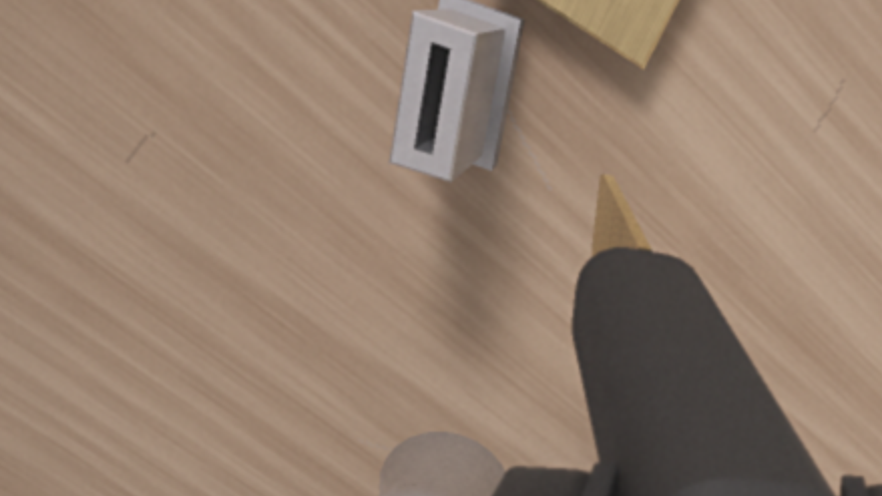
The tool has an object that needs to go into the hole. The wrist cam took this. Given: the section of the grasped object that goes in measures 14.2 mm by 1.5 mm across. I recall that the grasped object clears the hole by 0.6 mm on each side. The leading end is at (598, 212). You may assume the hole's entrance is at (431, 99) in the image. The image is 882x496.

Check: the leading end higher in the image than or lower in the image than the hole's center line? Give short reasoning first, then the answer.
Leading end at (598, 212), hole at (431, 99)
Gap along the axis ≈ 1.7 mm
Pushed straight in, it lands at (598, 210)
Its miss has a component of 115.2 px down in the image
Scale that way ≈ 6.99 px/mm
Offset = 115.2 / 6.99 = 16.5 mm
=> lower
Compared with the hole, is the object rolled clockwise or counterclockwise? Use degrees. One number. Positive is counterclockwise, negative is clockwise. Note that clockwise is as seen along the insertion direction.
6
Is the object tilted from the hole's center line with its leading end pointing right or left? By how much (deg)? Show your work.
Leading end at (598, 212)
50 mm back along its center line: (633, 300)
If it were straight, that would be at (575, 284)
The difference has a component of 55.8 px right
At about 8.66 px/mm, that's 55.8 / 8.66 = 6.4 mm
Its back end leans asin(6.4 / 50) = 7° that way, so its leading end points left
=> 7 deg left
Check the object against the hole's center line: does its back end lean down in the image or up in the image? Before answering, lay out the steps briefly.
Leading end at (598, 212)
50 mm back along its center line: (633, 300)
If it were straight, that would be at (575, 284)
The difference has a component of 18.8 px down in the image
At about 8.53 px/mm, that's 18.8 / 8.53 = 2.2 mm
Its back end leans asin(2.2 / 50) = 3° that way, so its leading end points up in the image
=> down
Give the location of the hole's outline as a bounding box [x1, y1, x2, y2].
[413, 41, 450, 155]
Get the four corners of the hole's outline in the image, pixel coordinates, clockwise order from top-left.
(431, 41), (450, 48), (432, 155), (413, 149)
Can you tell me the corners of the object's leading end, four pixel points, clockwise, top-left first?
(599, 175), (604, 176), (596, 248), (591, 247)
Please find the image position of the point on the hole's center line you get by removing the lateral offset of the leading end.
(429, 100)
